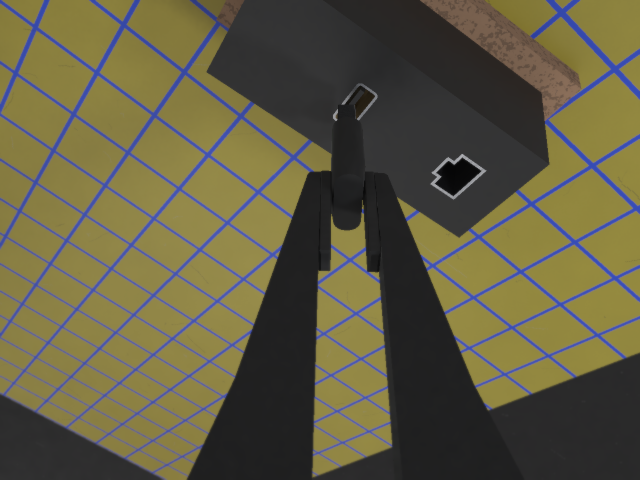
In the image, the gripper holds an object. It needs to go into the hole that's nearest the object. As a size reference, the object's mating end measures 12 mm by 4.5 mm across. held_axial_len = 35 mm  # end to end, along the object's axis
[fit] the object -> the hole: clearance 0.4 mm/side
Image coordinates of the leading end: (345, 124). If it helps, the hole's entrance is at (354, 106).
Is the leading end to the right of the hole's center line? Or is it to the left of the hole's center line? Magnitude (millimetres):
left, 0.8 mm
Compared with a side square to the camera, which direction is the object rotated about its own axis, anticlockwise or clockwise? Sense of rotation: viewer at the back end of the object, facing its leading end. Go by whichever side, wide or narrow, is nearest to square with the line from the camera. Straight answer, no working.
clockwise
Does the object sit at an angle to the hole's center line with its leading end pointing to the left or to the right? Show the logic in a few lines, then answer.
Leading end at (345, 124)
30 mm back along its center line: (347, 191)
If it were straight, that would be at (322, 192)
The difference has a component of 23.4 px to the right
At about 4.31 px/mm, that's 23.4 / 4.31 = 5.4 mm
Its back end leans asin(5.4 / 30) = 10° that way, so its leading end points to the left
Answer: left
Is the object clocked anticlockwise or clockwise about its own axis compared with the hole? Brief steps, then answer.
Across its leading end, its midline runs from (337, 123) to (354, 124)
Matched to the hole, that would run from (338, 120) to (352, 128)
So it's rolled about 31° anticlockwise
Answer: anticlockwise
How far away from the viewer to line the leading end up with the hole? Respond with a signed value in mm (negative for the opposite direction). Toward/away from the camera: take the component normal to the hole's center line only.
-2.1
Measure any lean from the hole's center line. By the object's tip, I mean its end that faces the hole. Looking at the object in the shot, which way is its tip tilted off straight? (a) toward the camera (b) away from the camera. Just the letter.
b
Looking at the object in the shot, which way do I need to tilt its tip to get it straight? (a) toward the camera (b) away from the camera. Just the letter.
a
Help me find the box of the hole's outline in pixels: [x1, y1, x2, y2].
[334, 84, 375, 127]
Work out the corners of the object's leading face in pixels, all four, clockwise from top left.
(338, 103), (355, 104), (352, 143), (336, 143)
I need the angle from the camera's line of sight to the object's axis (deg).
31°
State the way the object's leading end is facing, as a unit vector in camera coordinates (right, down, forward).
[0.02, -0.66, 0.75]
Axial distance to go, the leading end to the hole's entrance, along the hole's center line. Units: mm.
6.2 mm
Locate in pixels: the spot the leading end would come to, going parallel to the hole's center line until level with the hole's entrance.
(349, 112)
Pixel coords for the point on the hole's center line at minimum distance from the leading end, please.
(350, 118)
